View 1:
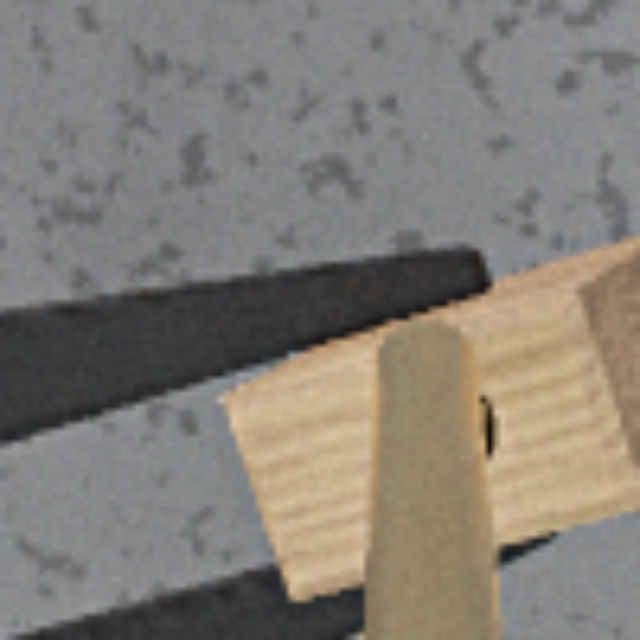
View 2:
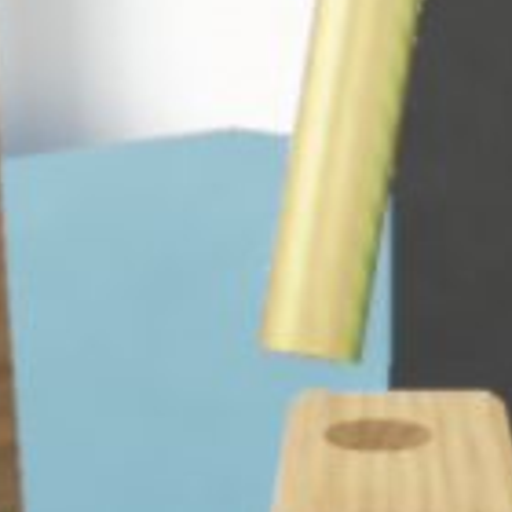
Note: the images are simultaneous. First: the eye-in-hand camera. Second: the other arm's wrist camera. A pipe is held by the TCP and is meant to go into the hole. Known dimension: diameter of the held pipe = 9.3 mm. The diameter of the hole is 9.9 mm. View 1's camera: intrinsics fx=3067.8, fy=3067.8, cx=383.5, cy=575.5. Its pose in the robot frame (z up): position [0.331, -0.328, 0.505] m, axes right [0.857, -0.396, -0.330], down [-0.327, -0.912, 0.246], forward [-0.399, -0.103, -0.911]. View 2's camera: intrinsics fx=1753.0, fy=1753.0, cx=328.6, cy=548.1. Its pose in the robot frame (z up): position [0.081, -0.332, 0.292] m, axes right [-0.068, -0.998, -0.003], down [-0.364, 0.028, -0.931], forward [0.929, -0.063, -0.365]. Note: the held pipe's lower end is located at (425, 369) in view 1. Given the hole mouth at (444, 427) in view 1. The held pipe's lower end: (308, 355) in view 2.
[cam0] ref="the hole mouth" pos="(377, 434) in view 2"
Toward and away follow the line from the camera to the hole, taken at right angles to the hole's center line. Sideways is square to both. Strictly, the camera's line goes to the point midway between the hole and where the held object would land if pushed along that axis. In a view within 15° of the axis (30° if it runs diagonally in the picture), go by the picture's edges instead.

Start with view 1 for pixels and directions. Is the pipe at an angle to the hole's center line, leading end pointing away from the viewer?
Yes
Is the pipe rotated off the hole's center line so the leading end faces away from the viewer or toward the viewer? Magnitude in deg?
Away, 14 degrees
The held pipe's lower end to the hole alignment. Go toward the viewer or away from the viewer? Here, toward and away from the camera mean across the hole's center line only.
Away
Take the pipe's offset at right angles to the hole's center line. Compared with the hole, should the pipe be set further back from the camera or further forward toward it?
Further back
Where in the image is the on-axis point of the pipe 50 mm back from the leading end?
(430, 539)
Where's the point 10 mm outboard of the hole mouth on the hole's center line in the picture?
(409, 450)
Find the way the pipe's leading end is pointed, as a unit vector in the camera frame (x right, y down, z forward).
[0.01, -0.31, 0.95]
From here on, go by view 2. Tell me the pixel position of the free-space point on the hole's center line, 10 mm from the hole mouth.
(378, 324)
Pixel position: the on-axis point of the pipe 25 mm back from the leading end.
(355, 71)
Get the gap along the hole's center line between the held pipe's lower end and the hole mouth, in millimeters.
6.5 mm
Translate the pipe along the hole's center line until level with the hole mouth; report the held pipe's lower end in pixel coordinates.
(309, 425)
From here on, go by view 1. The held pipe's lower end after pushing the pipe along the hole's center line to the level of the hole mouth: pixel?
(448, 356)
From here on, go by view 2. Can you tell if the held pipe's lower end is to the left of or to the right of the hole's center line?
Left
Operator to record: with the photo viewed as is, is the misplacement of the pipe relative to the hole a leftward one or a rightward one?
Leftward
